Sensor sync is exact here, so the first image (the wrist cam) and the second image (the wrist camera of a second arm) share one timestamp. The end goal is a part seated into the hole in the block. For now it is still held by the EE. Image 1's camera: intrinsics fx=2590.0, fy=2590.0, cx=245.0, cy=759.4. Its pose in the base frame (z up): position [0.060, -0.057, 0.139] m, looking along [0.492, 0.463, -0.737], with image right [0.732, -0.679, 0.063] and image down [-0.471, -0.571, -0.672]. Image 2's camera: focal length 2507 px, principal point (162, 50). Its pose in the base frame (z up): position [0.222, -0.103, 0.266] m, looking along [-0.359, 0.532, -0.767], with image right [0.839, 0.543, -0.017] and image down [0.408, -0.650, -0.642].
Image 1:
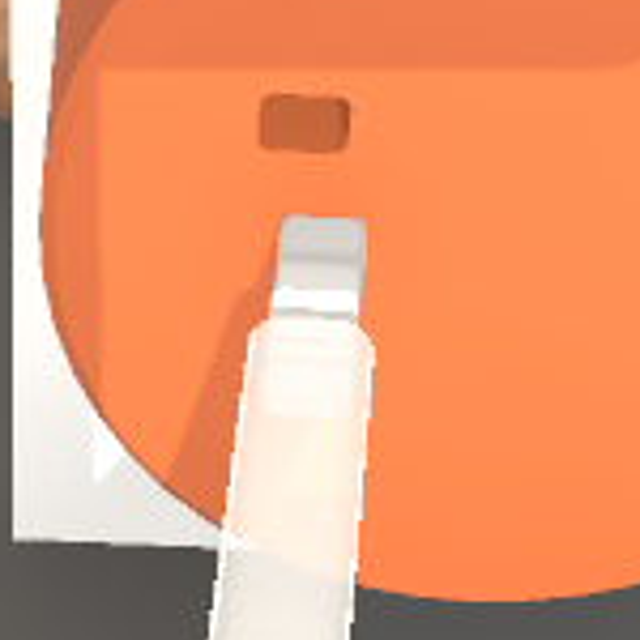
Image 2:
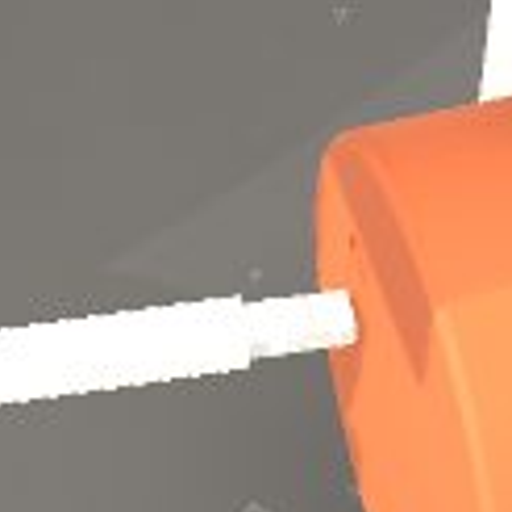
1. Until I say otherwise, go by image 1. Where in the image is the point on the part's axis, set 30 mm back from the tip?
(286, 578)
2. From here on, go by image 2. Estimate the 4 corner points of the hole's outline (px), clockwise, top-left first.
(351, 228), (366, 269), (364, 291), (349, 250)
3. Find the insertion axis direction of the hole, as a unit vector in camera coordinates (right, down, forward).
[0.97, -0.20, 0.15]
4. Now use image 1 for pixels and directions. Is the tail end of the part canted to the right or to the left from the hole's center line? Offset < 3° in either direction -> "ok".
Left
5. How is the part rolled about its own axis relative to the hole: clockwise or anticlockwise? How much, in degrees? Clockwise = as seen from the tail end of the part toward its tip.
Anticlockwise, 4°
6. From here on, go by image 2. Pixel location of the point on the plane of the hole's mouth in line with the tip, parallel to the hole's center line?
(359, 314)
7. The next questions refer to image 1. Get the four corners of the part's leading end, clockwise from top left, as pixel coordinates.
(281, 213), (366, 218), (364, 268), (281, 263)
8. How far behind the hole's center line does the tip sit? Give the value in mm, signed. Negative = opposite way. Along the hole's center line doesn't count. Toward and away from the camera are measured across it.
8
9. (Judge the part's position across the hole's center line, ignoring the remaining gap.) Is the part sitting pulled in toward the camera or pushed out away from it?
Pushed out away from the camera, 8 mm.
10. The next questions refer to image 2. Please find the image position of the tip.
(350, 316)
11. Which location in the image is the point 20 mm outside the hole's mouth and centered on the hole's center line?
(171, 301)
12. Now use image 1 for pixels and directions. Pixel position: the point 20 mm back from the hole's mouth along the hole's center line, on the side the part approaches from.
(310, 338)
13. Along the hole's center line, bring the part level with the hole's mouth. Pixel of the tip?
(323, 230)
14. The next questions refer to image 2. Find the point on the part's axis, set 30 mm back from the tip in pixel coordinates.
(68, 357)
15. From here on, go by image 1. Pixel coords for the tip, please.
(323, 241)
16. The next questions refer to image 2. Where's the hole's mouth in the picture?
(358, 259)
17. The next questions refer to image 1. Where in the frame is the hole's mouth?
(304, 124)
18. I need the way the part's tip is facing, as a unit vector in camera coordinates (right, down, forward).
[0.09, -0.73, 0.68]
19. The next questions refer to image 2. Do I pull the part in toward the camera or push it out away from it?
Pull it in toward the camera, 5 mm.
